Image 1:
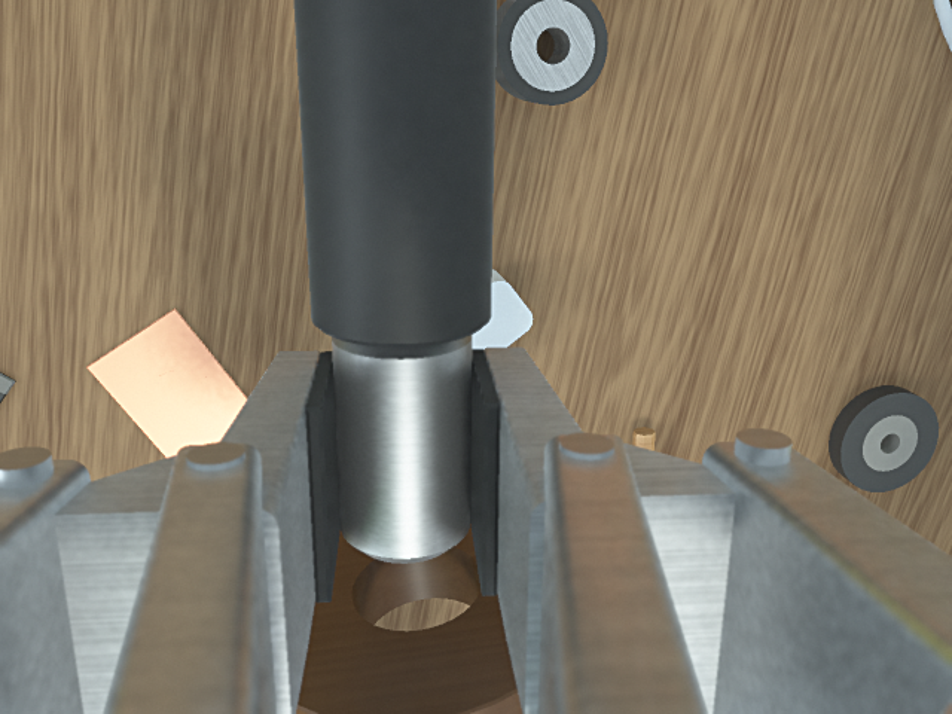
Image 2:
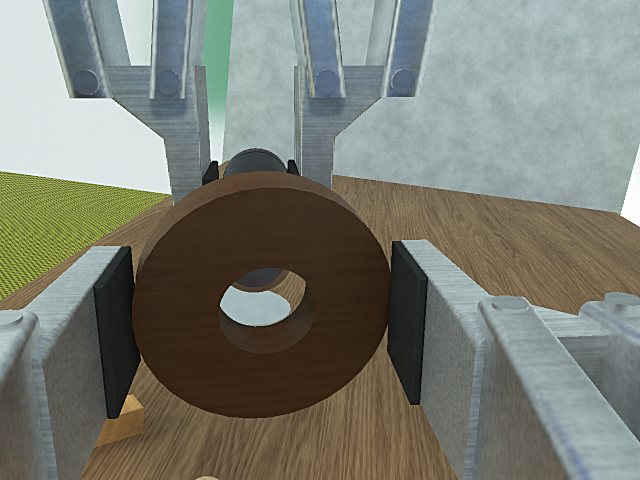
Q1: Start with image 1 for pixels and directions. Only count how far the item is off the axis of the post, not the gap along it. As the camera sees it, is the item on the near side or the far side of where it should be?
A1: the far side
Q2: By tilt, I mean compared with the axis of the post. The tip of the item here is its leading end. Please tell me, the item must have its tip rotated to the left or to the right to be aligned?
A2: To the right.
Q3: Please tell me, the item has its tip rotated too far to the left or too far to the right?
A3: Too far to the left.
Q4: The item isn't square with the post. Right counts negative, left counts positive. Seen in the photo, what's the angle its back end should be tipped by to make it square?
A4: 7°
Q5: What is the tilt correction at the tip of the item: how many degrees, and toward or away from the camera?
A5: 5° away from the camera
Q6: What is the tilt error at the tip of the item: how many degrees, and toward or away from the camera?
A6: 5° toward the camera
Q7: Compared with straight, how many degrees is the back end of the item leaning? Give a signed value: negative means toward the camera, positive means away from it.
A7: +5°
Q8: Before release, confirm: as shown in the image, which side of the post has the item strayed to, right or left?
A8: Right
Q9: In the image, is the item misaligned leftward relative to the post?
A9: No
